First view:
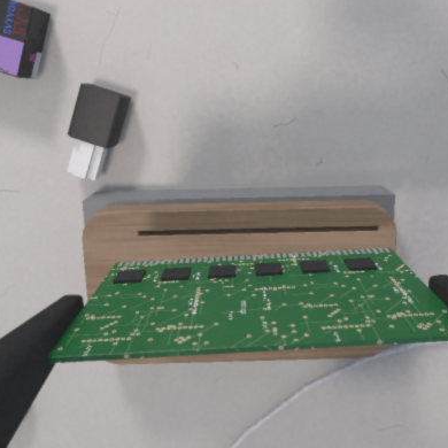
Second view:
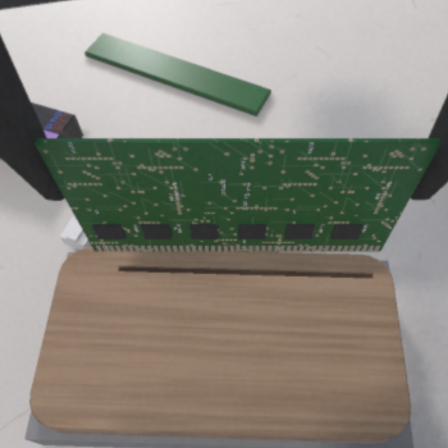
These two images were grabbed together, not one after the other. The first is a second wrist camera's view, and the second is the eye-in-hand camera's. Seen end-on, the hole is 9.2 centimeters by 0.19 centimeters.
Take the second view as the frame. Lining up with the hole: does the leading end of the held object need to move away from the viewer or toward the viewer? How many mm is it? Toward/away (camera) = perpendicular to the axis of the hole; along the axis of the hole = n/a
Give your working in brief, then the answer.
The second view: leading end at (237, 249), hole at (245, 272)
The first view: leading end at (253, 256), hole at (259, 231)
Let g be the gap along the axis, d the offset away from the second view's camera, and s the offset to the right in the second view
s ≈ -2.8 mm
In the second view it looks 7.2 mm out along the axis: 0.43 g + 0.9 d + 0.02 s = 7.2
In the first view it looks 8.2 mm out along the axis: 0.32 g - 0.94 d + 0.1 s = 8.2
Solving: g = 20.9 mm, d = -1.9 mm
Answer: 1.9 mm away
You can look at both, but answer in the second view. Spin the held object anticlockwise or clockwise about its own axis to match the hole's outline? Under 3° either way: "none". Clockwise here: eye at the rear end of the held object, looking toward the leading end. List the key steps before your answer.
Across its leading end, its midline runs from (102, 249) to (373, 249)
Matched to the hole, that would run from (102, 245) to (373, 253)
So it's rolled about 2° anticlockwise
Answer: none
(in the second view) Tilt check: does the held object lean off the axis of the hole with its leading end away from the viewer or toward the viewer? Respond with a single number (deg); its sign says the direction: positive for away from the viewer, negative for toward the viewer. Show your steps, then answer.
If it were straight, the held object would be seen about 28° from end-on
It's seen about 28° from end-on
Its rear end leans 28 - 28 = 0°
Answer: 0
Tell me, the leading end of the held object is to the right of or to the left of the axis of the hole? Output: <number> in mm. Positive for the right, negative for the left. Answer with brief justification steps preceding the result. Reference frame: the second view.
Leading end at (237, 249), hole at (245, 272)
Gap along the axis ≈ 20.9 mm
Pushed straight in, it lands at (237, 276)
Its miss has a component of 7.8 px to the left
Scale that way ≈ 2.78 px/mm
Offset = 7.8 / 2.78 = 2.8 mm
Answer: -2.8
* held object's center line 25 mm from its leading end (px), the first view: (256, 290)
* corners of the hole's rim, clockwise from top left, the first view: (143, 231), (373, 226), (373, 231), (143, 236)
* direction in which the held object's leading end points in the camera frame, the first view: [-0.02, -0.17, 0.98]
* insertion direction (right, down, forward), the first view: [-0.02, -0.17, 0.98]
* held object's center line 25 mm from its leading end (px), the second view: (237, 206)
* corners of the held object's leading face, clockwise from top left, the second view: (102, 247), (372, 247), (373, 251), (101, 251)
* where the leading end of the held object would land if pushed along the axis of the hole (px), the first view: (252, 236)
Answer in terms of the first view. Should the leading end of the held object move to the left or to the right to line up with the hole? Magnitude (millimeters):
2.9 mm right
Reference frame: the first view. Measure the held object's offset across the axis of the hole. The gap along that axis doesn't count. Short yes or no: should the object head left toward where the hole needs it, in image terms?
No
